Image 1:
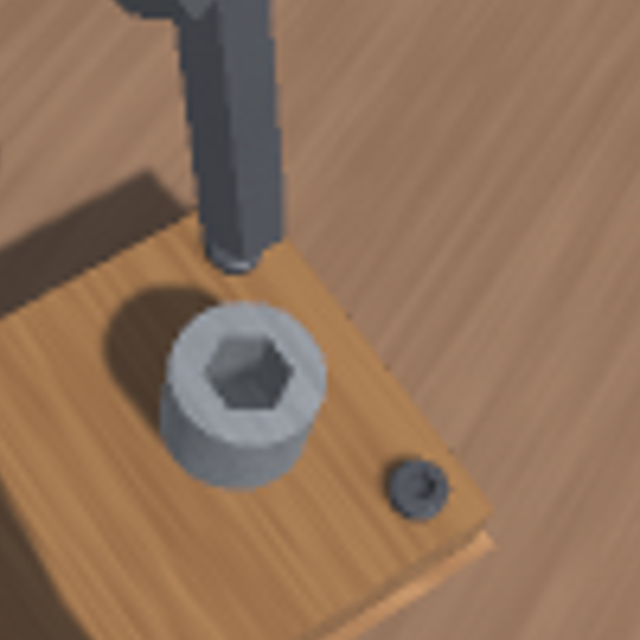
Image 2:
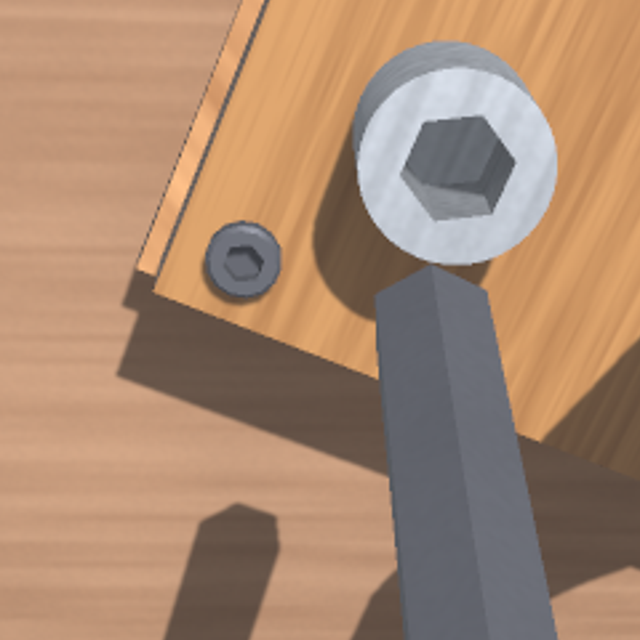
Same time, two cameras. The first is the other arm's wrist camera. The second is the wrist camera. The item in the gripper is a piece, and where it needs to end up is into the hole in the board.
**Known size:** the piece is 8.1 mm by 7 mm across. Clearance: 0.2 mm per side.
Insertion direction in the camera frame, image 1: [-0.08, 0.45, 0.89]
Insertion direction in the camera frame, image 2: [-0.12, -0.41, 0.90]
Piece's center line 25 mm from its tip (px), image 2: (467, 565)
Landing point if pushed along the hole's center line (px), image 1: (219, 317)
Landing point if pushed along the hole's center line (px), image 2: (412, 237)
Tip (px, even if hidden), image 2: (430, 316)
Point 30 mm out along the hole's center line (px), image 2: (506, 301)
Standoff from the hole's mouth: 17.6 mm
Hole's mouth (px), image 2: (458, 168)
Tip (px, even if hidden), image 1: (244, 224)
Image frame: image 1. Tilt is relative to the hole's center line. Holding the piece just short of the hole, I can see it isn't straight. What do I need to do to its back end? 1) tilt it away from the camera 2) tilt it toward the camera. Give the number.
2
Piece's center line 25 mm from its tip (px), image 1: (224, 29)
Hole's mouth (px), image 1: (248, 372)
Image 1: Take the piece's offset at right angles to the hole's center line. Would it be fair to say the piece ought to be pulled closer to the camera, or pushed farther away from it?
pulled
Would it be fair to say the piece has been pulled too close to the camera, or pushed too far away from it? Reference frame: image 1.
pushed
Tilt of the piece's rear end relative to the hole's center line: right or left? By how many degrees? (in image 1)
Left, 12°
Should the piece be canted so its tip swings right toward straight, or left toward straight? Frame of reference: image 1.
Left
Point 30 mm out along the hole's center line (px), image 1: (297, 209)
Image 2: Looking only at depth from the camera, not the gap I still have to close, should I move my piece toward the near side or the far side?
Toward the near side.
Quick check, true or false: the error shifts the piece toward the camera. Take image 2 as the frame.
False
